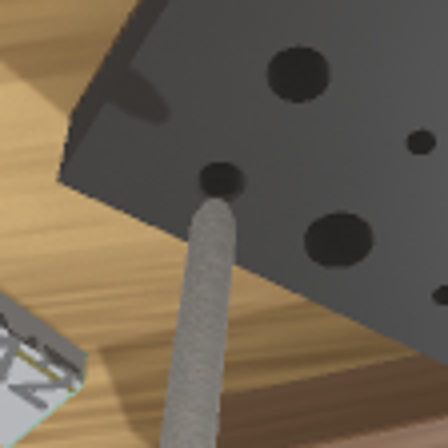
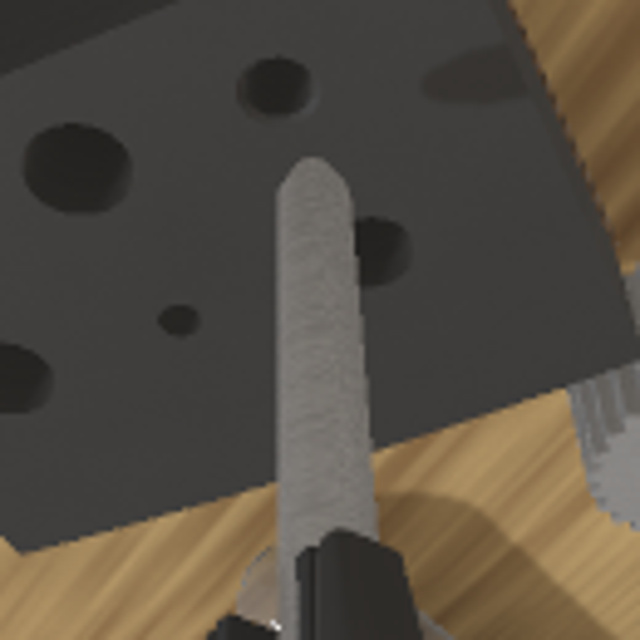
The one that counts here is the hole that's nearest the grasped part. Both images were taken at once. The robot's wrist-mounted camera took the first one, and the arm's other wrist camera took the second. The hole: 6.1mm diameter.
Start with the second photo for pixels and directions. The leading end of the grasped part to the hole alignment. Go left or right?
left

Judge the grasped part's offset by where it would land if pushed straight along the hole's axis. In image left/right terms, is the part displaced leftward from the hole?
No

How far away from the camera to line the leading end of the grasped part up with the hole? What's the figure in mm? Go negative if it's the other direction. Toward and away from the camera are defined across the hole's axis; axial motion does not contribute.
-1.3

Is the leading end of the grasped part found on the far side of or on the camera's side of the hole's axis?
far side

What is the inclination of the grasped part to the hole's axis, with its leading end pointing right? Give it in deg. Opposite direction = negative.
-0.3

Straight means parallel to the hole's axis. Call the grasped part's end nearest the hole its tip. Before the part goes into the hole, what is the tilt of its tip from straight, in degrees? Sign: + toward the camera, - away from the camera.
-4.3°
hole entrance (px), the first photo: (219, 182)
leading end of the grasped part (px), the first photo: (215, 209)
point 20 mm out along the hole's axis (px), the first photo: (219, 270)
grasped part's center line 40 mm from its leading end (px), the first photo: (188, 441)
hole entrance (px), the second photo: (278, 91)
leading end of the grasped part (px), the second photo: (312, 176)
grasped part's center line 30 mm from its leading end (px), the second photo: (323, 423)
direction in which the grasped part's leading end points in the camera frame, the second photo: [0.02, -0.42, 0.91]
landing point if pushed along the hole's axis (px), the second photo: (310, 103)
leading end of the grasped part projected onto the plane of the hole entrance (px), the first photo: (216, 164)

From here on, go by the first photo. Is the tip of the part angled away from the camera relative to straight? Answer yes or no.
no

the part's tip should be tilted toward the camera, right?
no
